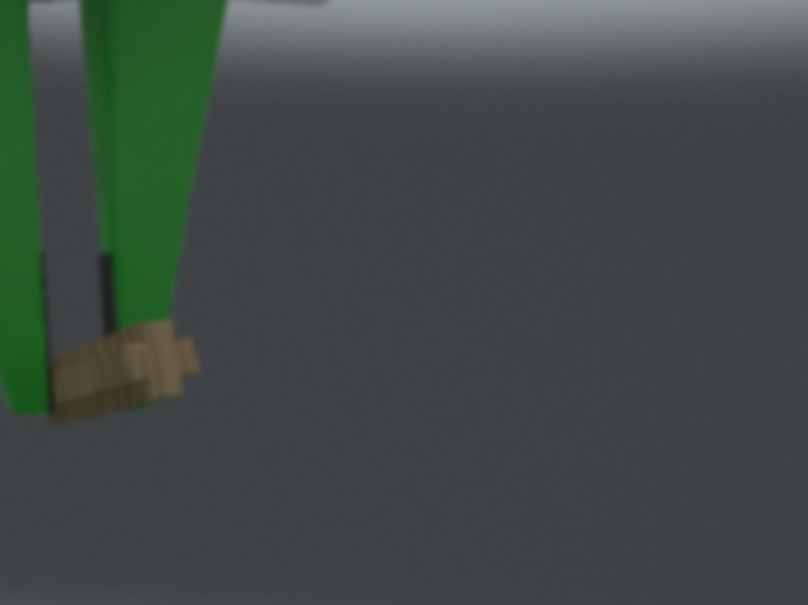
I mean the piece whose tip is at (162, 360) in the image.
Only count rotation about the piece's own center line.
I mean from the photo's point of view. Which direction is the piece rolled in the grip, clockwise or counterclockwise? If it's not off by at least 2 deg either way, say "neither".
Counterclockwise
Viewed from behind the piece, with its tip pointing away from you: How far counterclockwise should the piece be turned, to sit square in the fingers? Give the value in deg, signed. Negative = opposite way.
4.5
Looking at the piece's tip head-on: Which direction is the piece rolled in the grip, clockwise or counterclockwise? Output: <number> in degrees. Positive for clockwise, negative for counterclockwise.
-4.5
